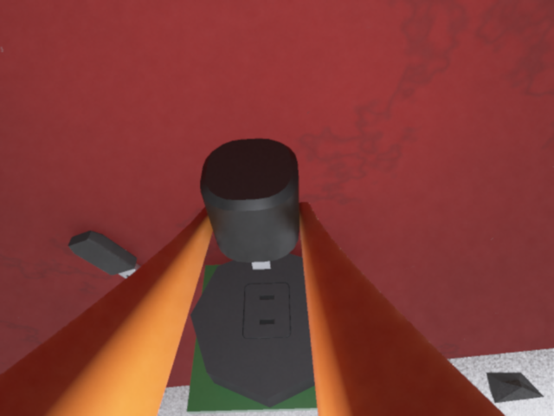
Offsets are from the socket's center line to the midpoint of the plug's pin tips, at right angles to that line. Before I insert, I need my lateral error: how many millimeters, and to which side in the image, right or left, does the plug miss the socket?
2 mm, right
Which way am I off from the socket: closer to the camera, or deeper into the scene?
Closer to the camera.
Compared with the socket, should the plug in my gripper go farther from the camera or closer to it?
It should go farther from the camera.
